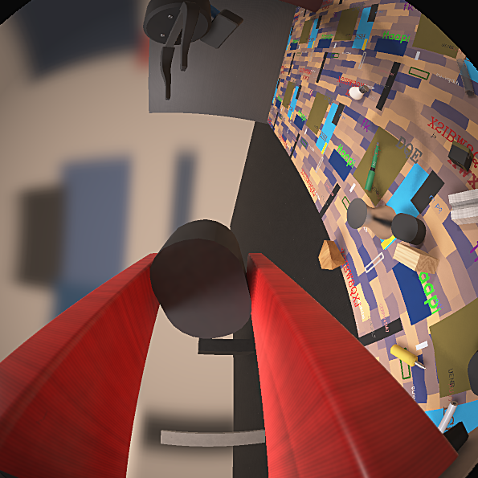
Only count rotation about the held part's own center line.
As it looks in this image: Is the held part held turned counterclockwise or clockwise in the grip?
counterclockwise
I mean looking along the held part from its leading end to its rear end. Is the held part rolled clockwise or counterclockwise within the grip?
clockwise
